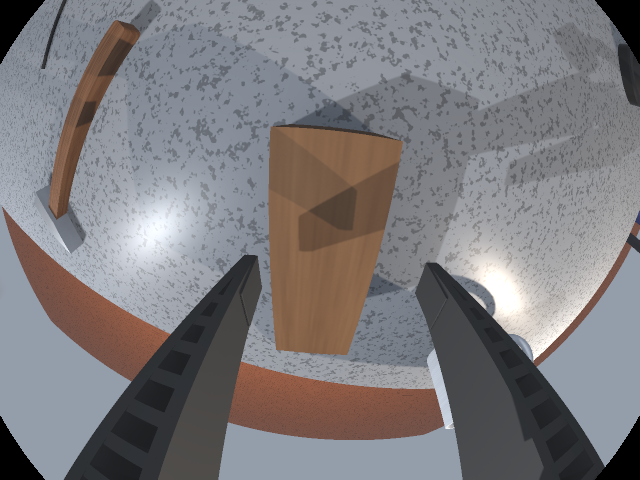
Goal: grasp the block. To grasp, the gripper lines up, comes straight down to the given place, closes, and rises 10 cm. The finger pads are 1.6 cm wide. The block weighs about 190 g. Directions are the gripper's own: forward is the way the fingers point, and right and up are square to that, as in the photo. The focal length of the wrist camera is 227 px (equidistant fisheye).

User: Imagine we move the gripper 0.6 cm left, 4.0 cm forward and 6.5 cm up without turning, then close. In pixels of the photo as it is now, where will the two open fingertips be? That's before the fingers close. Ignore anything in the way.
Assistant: (263, 98) and (403, 107)

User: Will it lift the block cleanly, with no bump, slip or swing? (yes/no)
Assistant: no

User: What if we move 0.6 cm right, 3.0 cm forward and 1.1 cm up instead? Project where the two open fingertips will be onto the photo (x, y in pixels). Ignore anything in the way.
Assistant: (285, 214) and (415, 221)

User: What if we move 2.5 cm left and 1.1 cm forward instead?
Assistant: (213, 252) and (357, 260)

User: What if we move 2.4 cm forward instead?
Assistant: (271, 241) and (404, 247)

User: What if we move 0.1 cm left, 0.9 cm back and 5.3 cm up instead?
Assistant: (235, 129) and (469, 150)

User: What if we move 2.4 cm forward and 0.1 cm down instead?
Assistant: (272, 242) and (403, 248)

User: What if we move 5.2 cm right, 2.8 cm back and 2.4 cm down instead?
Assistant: (392, 369) and (509, 348)

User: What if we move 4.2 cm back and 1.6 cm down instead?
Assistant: (241, 391) and (437, 389)

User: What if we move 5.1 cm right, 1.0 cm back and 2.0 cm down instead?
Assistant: (385, 330) and (496, 318)
